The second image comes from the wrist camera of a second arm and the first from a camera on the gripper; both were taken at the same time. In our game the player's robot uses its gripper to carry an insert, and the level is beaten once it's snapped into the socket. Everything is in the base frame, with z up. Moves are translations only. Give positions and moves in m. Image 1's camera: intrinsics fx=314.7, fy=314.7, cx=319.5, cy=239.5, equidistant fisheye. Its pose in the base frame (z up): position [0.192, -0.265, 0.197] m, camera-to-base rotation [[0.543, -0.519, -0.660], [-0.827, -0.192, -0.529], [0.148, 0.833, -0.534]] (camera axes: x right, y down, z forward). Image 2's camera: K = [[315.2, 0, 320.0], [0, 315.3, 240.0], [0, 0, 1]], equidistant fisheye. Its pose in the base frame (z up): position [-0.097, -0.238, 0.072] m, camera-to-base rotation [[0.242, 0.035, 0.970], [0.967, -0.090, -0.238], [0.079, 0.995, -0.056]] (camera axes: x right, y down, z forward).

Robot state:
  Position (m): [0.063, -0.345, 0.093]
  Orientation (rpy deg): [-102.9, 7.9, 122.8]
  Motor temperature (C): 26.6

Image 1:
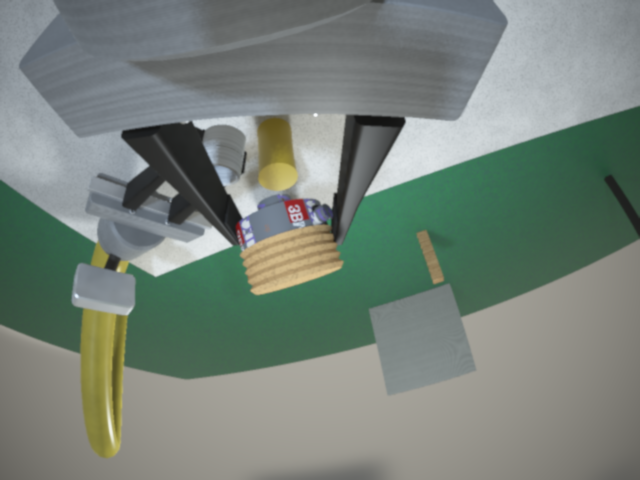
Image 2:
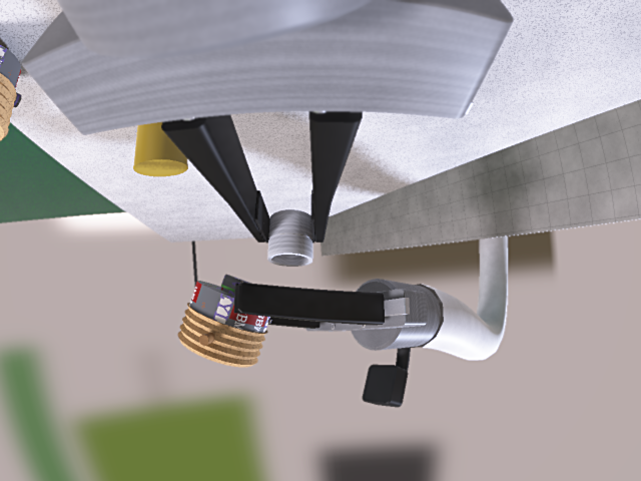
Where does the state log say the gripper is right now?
[0.063, -0.345, 0.093]
